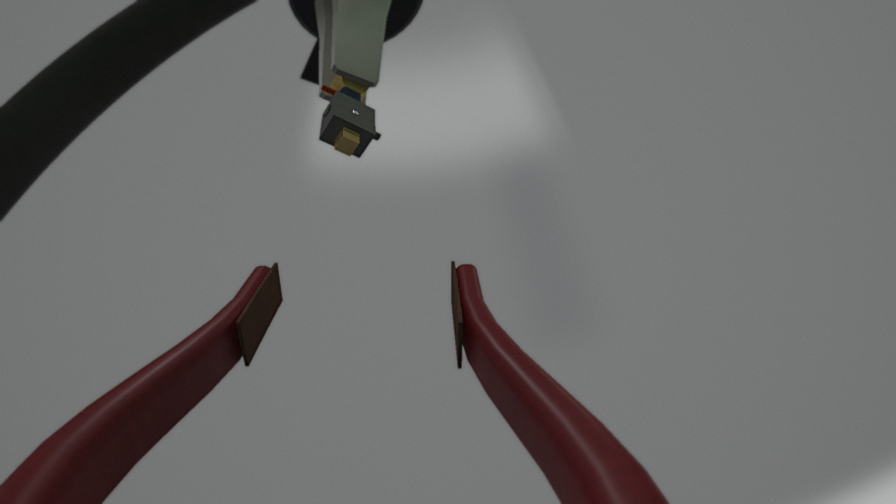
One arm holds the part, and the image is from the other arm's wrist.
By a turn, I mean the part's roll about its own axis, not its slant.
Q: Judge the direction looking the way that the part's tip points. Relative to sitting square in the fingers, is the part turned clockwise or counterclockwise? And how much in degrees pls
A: 5.6° counterclockwise

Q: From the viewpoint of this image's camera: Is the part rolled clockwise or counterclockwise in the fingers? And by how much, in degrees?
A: 5.6° clockwise

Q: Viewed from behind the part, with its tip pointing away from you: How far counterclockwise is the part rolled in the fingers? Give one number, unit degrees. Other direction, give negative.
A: +5.6

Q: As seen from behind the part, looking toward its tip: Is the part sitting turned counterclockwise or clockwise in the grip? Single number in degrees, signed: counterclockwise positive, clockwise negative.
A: +5.6
